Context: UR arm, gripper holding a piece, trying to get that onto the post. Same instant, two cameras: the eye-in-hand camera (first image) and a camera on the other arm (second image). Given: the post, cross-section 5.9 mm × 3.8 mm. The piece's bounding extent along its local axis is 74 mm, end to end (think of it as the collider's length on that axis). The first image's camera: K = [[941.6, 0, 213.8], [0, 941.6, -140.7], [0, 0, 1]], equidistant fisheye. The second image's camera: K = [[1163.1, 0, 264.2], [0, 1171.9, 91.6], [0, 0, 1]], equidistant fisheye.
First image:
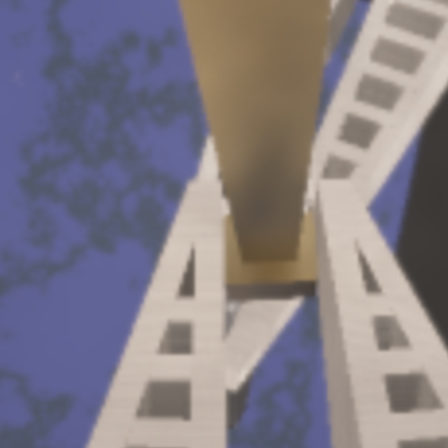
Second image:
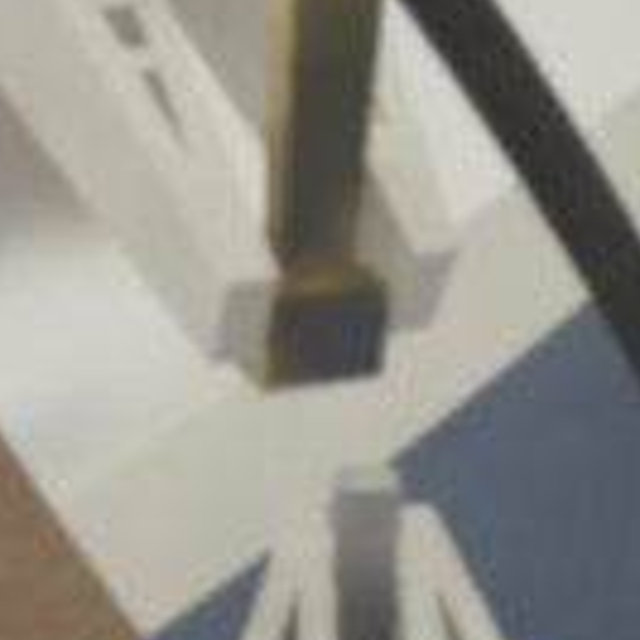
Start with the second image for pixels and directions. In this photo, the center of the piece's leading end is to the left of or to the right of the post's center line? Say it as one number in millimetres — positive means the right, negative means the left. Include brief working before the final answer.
Leading end at (300, 365), post at (367, 469)
Gap along the axis ≈ 11.1 mm
Pushed straight on, it lands at (300, 485)
Its miss has a component of 67.0 px to the left
Scale that way ≈ 11.69 px/mm
Offset = 67.0 / 11.69 = 5.7 mm
So: -5.7

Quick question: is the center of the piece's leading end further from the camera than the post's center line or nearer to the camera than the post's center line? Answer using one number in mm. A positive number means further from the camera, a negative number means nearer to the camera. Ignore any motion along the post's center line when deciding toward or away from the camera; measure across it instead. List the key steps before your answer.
The second image: leading end at (300, 365), post at (367, 469)
The first image: leading end at (270, 267), post at (218, 291)
Let g be the gap along the axis, d the offset away from the second image's camera, and s the offset to the right in the second image
s ≈ -5.7 mm
In the second image it looks 8.3 mm out along the axis: 0.88 g + 0.48 d + 0.02 s = 8.3
In the first image it looks 3.0 mm out along the axis: 0.26 g - 0.87 d + 0.42 s = 3.0
Solving: g = 11.1 mm, d = -2.9 mm
So: -2.9

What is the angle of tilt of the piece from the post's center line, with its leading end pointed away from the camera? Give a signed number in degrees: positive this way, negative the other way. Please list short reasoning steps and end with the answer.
Leading end at (300, 365)
20 mm back along its center line: (318, 122)
If it were straight, that would be at (301, 122)
The difference has a component of 0.4 px further from the camera
At about 2.64 px/mm, that's 0.4 / 2.64 = 0.2 mm
Its tail end leans asin(0.2 / 20) = 1° that way, so its leading end points nearer to the camera
So: -1

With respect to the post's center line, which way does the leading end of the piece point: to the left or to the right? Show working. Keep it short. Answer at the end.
Leading end at (300, 365)
20 mm back along its center line: (318, 122)
If it were straight, that would be at (301, 122)
The difference has a component of 17.4 px to the right
At about 13.05 px/mm, that's 17.4 / 13.05 = 1.3 mm
Its tail end leans asin(1.3 / 20) = 4° that way, so its leading end points to the left
So: left

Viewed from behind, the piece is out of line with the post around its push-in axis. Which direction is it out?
Counterclockwise
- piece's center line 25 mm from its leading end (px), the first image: (266, 194)
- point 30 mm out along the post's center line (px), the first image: (218, 220)
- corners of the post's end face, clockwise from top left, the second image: (337, 462), (395, 461), (398, 477), (338, 478)
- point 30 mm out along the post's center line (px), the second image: (374, 129)
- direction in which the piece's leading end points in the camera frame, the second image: [-0.06, 0.98, 0.17]
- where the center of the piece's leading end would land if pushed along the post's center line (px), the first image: (266, 290)
